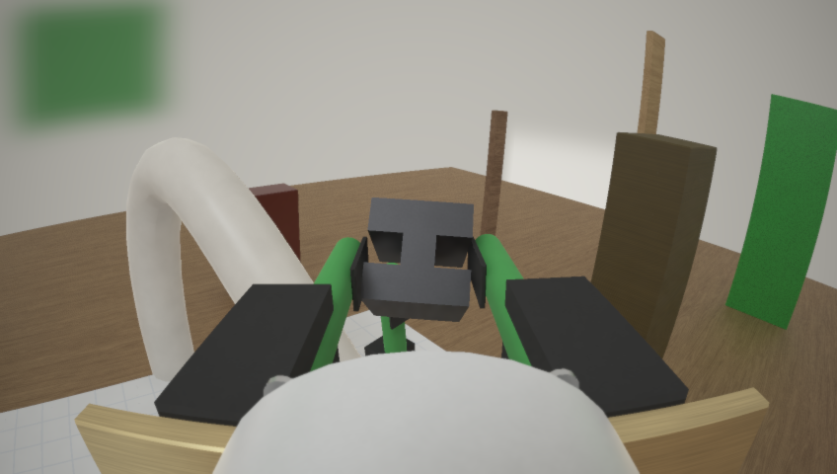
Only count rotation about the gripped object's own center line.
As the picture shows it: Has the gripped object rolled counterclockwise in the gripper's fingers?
No
